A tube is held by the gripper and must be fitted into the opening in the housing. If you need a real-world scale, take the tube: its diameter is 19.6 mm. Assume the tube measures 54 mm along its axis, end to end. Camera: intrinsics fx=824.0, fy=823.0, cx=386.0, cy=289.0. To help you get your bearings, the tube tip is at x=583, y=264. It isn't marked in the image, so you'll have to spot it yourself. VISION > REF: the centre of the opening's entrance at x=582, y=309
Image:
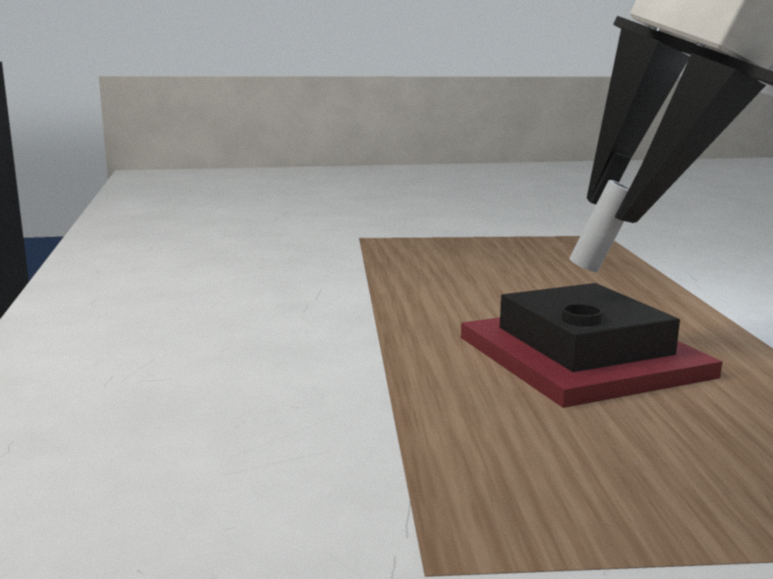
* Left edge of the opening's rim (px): x=564, y=308
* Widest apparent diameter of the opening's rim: 36 px
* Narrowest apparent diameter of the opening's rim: 11 px
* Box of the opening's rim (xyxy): [564, 304, 600, 315]
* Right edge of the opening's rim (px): x=600, y=311
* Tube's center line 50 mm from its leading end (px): x=620, y=193
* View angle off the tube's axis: 78°
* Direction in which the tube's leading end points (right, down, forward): [-0.37, 0.87, 0.33]
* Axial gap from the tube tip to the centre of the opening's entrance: 16 mm
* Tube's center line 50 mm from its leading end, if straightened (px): x=590, y=186
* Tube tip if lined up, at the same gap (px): x=584, y=283
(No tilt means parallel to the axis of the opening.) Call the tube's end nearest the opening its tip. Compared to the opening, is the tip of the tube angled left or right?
Left.
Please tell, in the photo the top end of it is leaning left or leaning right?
right
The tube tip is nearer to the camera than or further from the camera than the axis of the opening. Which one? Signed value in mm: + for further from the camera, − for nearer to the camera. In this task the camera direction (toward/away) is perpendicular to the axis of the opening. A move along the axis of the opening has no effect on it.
42
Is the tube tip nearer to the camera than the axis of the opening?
No
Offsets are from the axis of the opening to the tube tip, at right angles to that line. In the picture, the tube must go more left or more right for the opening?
More right
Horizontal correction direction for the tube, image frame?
right
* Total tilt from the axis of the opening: 22°
